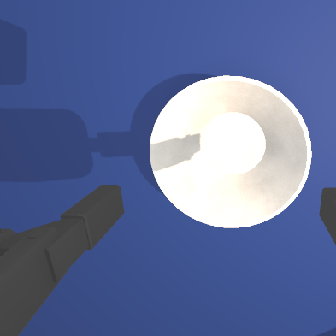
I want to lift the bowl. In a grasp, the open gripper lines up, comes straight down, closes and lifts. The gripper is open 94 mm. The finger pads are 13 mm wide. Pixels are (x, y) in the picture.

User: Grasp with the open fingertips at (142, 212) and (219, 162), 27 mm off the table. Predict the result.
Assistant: It swings in the fingers, since they grip too far from its center of mass.
